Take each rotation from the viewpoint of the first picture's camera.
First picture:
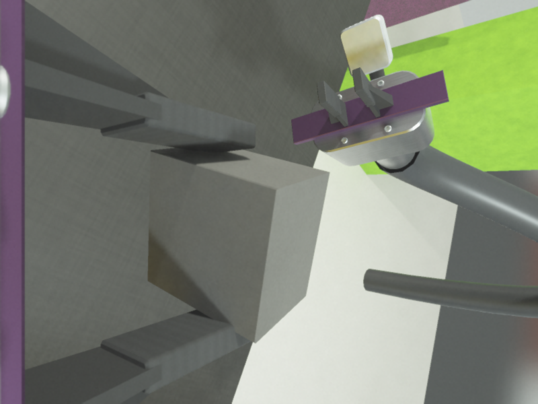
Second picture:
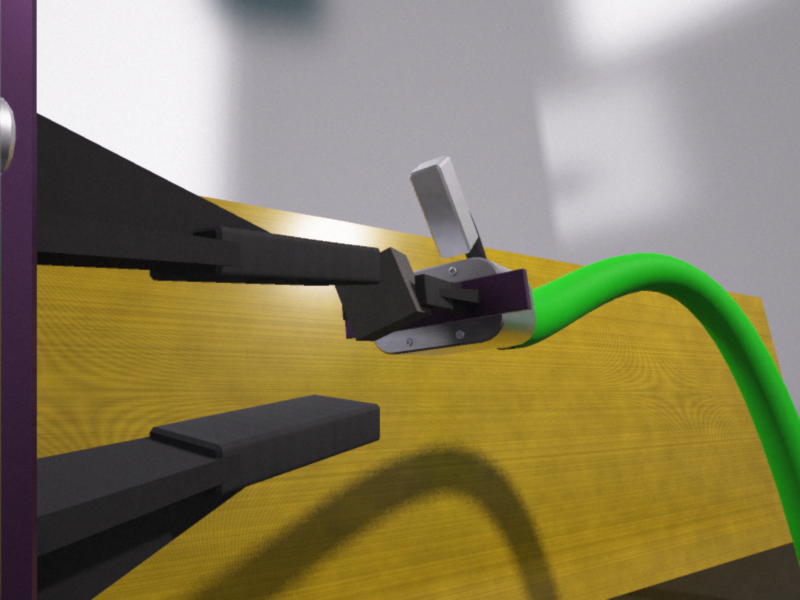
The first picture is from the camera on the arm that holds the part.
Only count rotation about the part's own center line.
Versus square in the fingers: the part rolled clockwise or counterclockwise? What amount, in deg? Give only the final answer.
clockwise, 16.4°

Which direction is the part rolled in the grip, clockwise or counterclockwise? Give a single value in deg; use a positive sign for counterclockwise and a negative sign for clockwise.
-16.4
